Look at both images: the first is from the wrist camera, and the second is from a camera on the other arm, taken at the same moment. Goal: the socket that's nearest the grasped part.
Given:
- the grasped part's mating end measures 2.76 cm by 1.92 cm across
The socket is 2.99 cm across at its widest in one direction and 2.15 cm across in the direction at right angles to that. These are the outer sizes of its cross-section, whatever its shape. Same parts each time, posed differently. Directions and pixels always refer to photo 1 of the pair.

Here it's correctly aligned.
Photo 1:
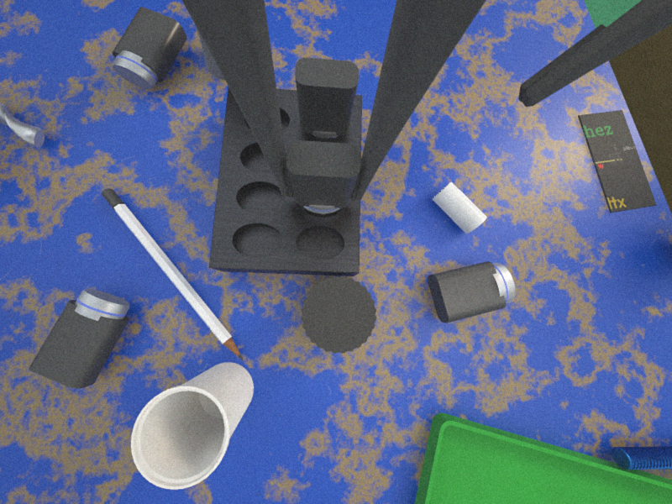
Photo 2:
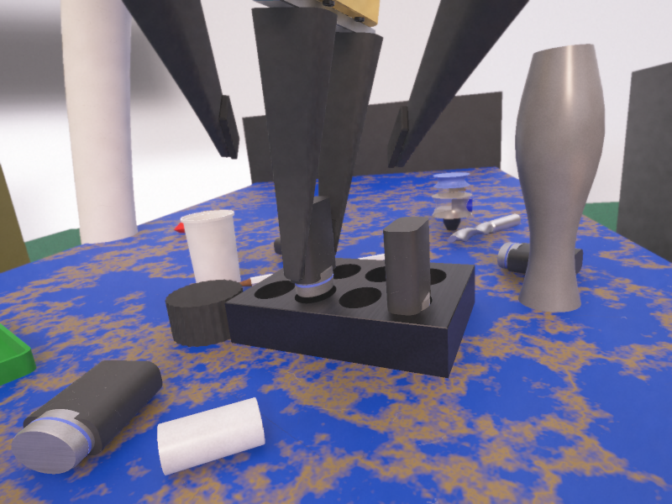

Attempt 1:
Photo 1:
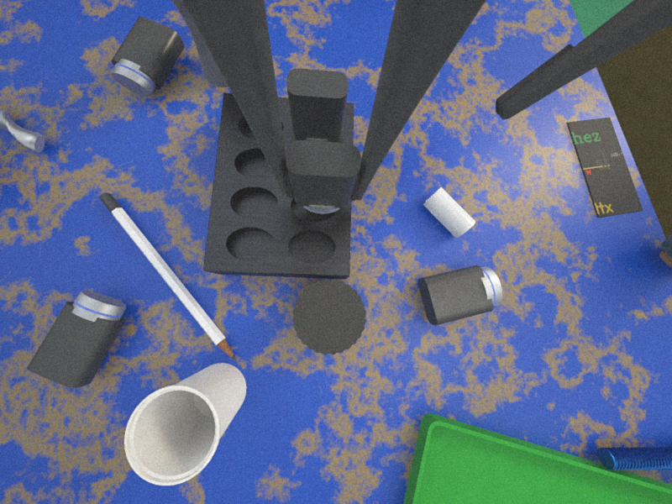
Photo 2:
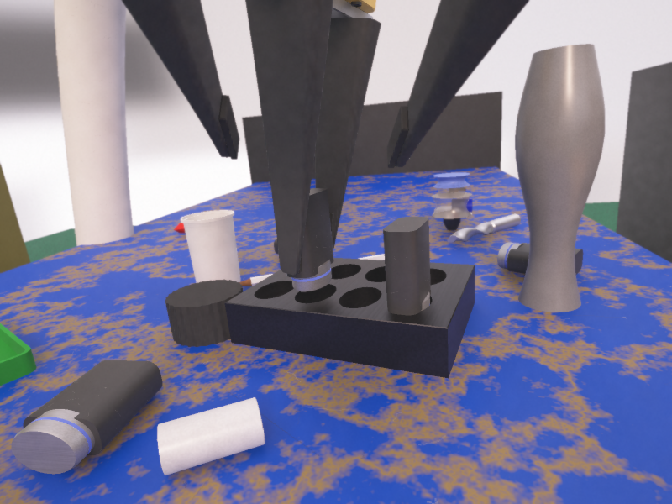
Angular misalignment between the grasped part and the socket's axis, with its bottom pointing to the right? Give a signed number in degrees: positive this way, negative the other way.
0

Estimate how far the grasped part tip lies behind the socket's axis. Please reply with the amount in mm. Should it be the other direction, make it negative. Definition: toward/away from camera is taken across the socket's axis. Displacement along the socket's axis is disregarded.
1.4

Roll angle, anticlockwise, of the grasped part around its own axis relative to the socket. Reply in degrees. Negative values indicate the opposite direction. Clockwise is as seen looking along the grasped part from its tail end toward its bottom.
0

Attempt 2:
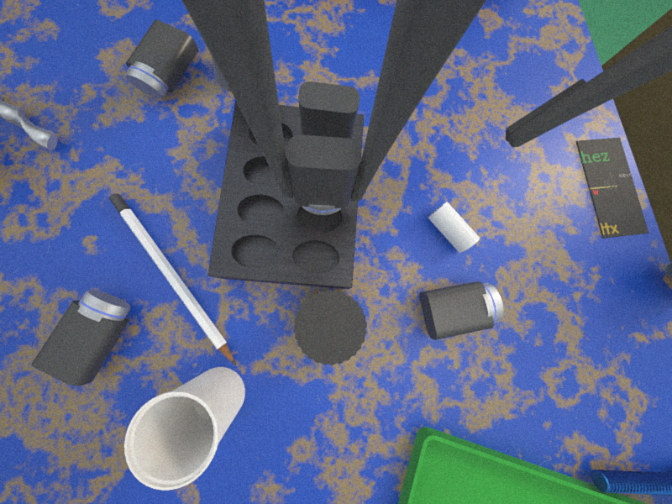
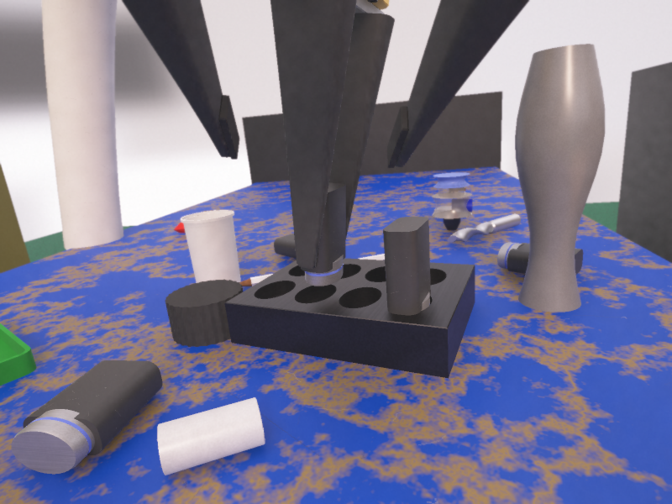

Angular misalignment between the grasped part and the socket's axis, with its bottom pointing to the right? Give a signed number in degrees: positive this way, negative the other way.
0

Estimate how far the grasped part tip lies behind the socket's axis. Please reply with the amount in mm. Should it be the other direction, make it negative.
6.5

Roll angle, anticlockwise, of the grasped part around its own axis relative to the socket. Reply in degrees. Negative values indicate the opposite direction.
3
